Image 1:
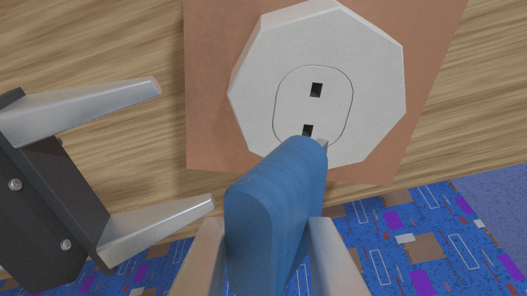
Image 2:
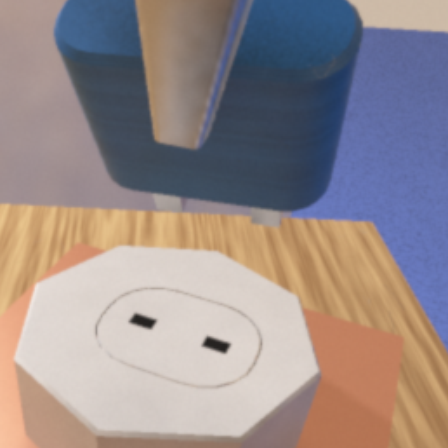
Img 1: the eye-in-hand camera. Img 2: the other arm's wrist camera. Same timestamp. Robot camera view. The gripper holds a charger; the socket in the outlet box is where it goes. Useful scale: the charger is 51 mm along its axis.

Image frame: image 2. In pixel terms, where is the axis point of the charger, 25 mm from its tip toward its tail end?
(211, 139)

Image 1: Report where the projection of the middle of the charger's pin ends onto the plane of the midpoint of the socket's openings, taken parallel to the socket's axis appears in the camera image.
(308, 122)

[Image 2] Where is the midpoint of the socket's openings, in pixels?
(179, 332)

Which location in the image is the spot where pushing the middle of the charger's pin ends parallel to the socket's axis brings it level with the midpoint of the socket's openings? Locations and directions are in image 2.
(200, 340)

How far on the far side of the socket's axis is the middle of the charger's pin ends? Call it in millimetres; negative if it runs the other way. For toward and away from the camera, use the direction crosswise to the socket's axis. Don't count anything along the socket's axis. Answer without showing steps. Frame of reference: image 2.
-2.2

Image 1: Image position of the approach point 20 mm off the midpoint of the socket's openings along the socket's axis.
(317, 132)

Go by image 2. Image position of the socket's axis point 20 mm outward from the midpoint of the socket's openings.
(185, 273)

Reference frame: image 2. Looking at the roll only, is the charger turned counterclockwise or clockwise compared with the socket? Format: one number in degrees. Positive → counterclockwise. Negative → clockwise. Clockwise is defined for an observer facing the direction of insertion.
6

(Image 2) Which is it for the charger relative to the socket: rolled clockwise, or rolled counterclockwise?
counterclockwise

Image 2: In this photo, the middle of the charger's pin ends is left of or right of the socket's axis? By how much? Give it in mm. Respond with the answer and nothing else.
right, 6.0 mm

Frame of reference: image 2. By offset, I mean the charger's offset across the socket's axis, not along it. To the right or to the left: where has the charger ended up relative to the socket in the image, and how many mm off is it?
To the right, 6.0 mm

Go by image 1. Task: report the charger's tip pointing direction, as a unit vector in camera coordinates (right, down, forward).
[0.52, -0.41, 0.75]

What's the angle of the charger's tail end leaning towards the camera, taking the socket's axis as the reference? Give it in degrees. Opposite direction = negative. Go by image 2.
31

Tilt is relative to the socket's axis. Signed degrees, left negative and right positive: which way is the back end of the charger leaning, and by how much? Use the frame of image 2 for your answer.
-8°

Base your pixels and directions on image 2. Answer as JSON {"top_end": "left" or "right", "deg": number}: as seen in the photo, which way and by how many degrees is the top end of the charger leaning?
{"top_end": "left", "deg": 8}

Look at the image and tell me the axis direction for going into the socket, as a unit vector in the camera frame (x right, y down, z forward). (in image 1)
[0.00, -0.54, 0.84]

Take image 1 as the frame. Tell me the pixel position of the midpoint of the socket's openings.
(311, 111)

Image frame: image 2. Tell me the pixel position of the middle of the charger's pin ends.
(218, 211)

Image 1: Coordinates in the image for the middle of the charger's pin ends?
(320, 170)

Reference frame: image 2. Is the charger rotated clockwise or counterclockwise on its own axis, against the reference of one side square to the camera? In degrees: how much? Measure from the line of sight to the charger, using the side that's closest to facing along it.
clockwise, 18°

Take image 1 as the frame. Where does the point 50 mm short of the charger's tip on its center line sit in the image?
(249, 254)

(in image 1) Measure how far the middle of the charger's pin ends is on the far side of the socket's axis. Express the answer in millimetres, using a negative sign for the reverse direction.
5.7

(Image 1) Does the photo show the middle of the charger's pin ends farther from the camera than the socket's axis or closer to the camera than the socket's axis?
farther
